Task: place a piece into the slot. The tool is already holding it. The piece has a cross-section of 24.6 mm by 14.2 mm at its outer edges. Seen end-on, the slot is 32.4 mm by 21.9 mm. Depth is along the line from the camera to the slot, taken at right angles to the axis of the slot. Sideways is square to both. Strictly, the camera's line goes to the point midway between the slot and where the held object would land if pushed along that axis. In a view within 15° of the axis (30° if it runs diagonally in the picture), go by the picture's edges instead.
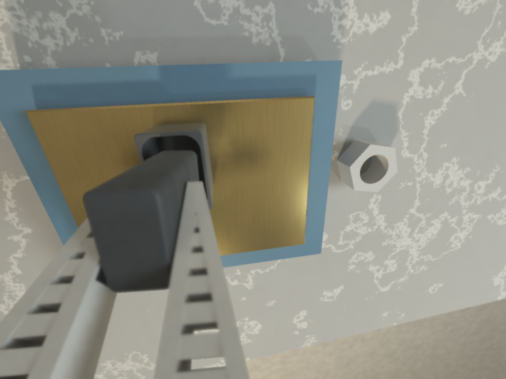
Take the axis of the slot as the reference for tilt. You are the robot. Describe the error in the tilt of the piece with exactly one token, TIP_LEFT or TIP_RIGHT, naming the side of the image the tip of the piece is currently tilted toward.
TIP_RIGHT
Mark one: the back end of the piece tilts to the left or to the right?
left
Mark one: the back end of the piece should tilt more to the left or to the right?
right
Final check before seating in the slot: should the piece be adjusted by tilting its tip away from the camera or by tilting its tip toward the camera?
It should be adjusted by tilting its tip 2° toward the camera.
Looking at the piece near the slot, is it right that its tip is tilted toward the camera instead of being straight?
No
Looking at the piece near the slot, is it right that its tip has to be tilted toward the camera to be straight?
Yes
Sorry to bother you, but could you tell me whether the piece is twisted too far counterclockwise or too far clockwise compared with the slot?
Clockwise
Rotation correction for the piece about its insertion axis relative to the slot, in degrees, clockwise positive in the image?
-3
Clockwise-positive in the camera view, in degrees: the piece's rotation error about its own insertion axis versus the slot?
3°
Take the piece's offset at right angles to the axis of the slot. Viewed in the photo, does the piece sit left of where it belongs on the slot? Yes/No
No
